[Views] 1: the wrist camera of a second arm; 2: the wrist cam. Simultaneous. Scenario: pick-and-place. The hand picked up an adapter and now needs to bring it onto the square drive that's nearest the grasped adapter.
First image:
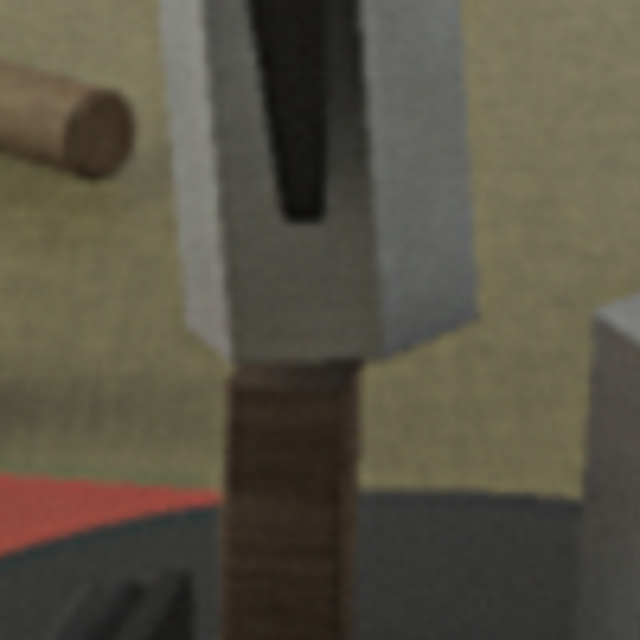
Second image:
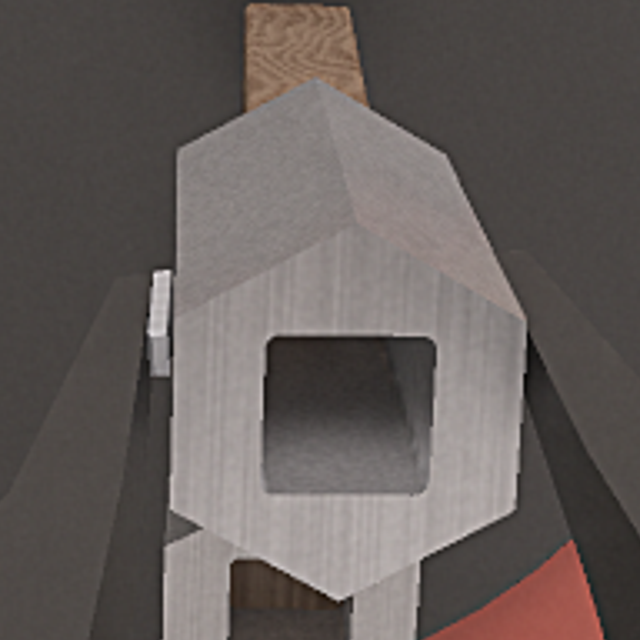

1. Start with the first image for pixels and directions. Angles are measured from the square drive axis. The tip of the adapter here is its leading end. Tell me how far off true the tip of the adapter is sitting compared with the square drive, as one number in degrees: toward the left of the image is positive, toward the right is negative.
-6°

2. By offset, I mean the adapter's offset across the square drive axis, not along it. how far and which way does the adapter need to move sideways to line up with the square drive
3.7 mm left

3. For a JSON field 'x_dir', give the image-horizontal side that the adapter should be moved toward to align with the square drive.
left

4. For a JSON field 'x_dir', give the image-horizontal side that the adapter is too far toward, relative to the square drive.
right

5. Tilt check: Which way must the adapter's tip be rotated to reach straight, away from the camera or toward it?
The tip must be rotated 2° away from the camera.

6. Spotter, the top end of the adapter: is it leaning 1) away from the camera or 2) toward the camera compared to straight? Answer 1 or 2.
1

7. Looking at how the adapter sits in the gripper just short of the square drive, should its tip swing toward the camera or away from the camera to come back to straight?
Its tip should swing 2° away from the camera.
